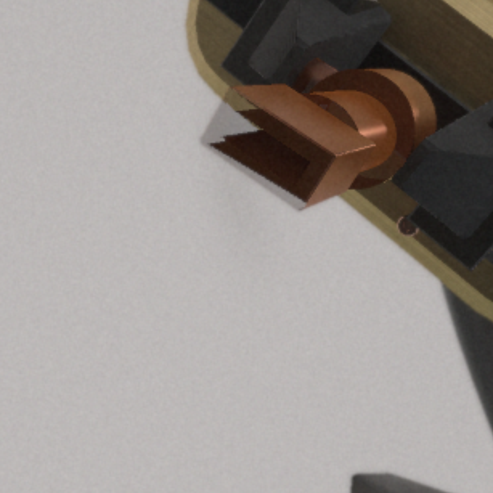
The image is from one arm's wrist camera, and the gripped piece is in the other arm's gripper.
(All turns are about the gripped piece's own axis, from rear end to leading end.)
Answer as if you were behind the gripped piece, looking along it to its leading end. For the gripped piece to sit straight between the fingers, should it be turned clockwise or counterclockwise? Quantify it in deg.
5 degrees counterclockwise
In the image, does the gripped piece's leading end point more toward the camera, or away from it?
Toward
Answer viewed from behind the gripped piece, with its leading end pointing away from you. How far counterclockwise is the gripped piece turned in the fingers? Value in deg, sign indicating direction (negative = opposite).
-5
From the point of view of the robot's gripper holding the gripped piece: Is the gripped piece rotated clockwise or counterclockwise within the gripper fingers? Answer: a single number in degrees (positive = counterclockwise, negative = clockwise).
-5
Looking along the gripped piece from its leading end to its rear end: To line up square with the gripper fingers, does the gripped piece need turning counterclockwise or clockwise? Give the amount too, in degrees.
5 degrees clockwise
